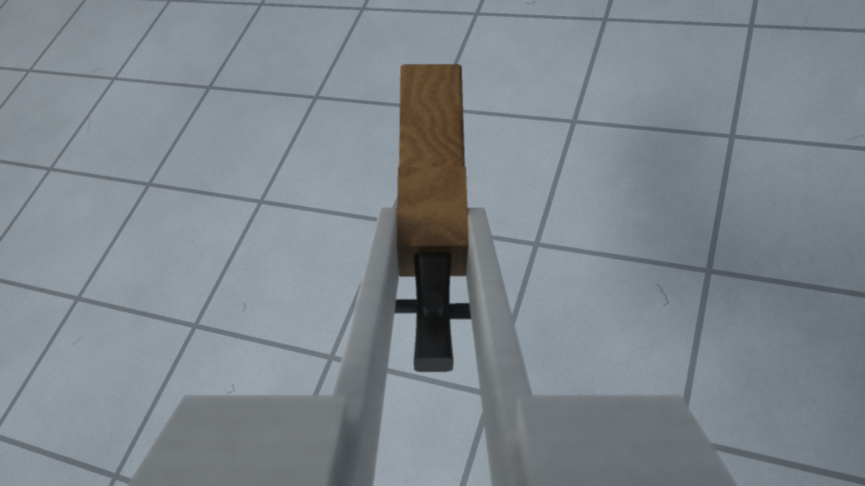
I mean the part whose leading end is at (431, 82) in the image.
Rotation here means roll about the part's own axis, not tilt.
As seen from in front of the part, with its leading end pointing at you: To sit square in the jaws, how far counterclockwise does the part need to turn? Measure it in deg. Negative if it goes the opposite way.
0
